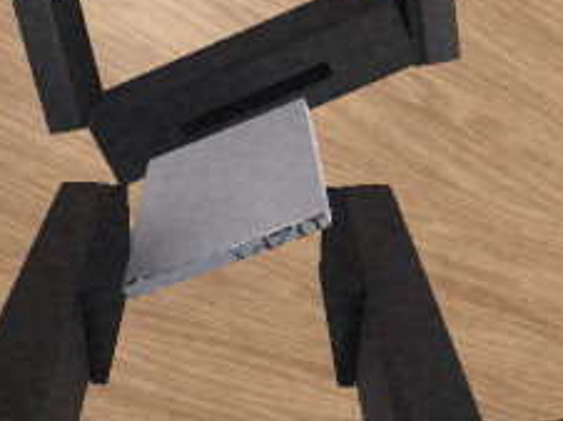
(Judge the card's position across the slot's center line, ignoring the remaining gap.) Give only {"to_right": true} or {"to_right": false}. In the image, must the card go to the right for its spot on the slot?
{"to_right": true}

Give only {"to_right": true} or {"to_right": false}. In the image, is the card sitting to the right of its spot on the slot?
{"to_right": false}

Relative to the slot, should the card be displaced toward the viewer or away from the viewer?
Toward the viewer

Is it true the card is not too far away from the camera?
No

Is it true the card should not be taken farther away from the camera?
Yes

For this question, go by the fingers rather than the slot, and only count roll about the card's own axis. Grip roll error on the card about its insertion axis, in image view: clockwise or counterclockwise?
counterclockwise

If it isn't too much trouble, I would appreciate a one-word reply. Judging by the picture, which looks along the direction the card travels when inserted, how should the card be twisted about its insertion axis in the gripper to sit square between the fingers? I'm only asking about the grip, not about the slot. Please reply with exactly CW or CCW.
CW

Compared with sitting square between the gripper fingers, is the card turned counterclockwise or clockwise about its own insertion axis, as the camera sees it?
Counterclockwise
